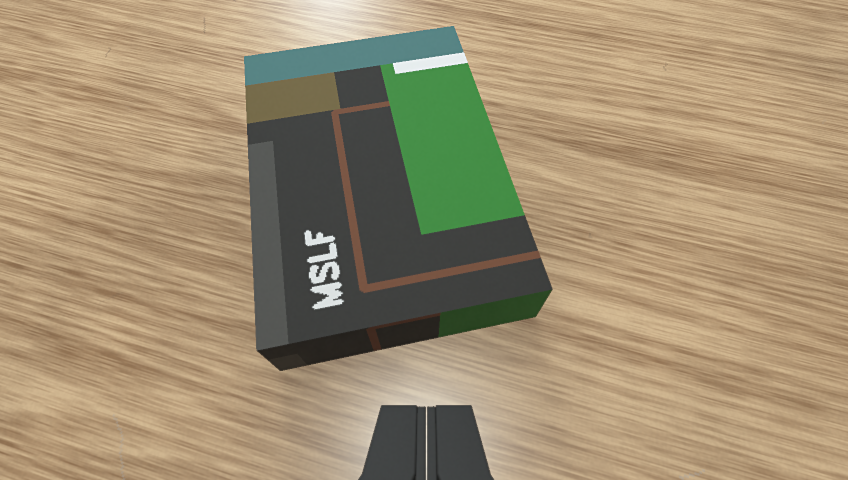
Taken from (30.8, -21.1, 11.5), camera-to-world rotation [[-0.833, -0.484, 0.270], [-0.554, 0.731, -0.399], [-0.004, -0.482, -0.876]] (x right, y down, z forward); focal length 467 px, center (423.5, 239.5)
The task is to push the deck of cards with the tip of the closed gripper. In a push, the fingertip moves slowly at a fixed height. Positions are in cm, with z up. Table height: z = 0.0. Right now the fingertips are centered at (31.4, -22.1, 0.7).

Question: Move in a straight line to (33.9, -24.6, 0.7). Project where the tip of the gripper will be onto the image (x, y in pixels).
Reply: (400, 284)

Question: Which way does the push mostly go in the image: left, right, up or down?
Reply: up

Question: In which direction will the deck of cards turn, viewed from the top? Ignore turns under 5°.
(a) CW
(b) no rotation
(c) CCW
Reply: b
